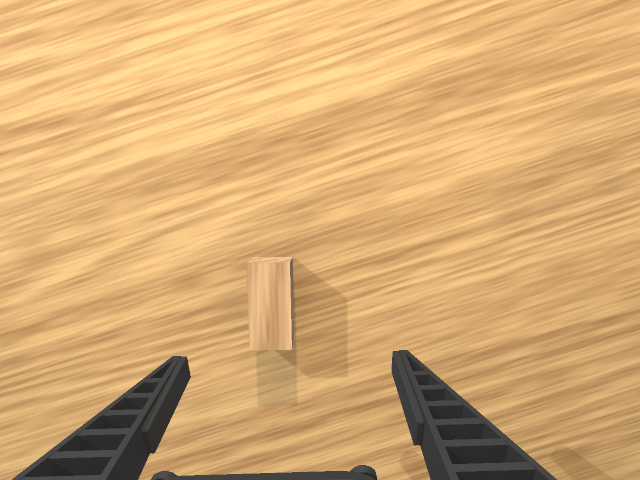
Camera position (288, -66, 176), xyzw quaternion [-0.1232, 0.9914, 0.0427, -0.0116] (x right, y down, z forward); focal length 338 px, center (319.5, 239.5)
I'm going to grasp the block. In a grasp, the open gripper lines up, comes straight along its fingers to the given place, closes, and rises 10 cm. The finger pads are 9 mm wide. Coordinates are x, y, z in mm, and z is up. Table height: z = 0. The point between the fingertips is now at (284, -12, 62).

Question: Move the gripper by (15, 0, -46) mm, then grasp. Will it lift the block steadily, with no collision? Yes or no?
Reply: Yes
